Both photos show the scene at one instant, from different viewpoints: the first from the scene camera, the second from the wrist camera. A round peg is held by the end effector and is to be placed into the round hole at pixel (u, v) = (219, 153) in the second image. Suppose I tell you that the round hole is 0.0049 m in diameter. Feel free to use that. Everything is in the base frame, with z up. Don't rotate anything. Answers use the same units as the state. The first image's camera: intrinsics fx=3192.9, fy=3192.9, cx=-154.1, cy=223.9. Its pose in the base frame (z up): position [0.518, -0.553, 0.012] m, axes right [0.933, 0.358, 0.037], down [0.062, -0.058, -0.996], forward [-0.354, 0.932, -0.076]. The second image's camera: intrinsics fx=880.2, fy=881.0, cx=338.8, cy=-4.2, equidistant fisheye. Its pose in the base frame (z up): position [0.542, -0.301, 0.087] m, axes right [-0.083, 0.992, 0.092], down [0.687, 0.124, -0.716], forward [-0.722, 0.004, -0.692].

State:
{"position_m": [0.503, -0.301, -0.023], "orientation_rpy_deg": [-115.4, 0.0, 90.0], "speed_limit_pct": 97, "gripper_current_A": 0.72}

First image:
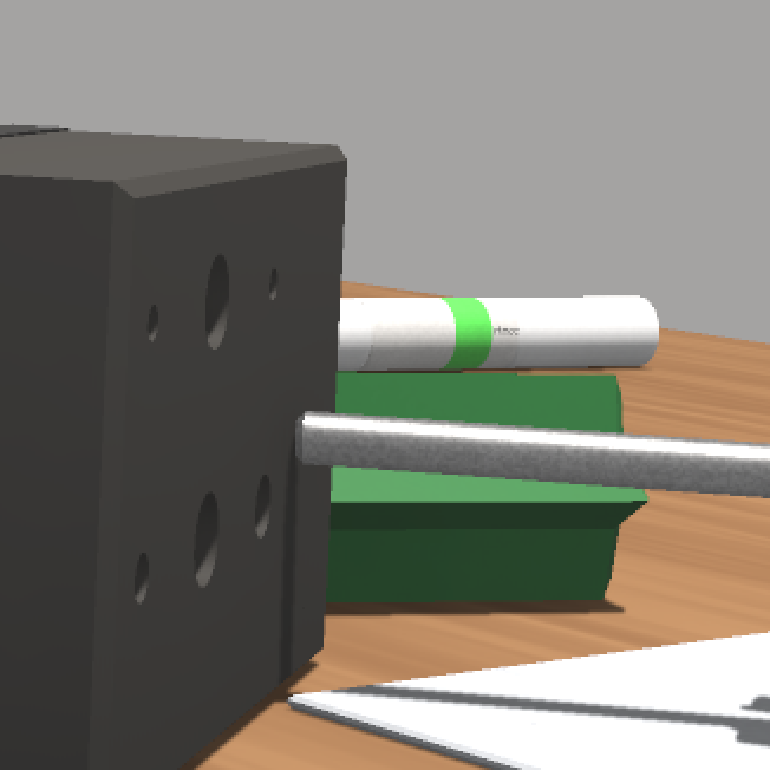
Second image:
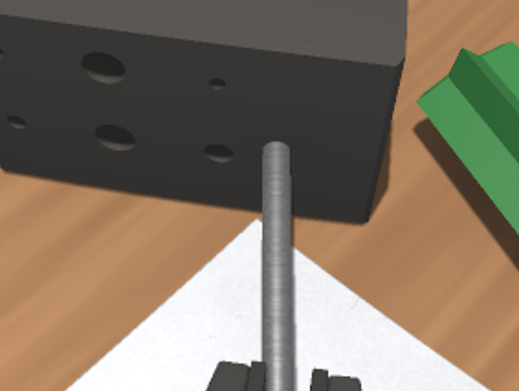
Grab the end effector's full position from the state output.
[0.503, -0.301, -0.023]
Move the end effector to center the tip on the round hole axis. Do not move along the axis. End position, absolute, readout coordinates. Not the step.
[0.503, -0.310, -0.027]
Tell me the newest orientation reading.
[-115.4, 0.0, 90.0]
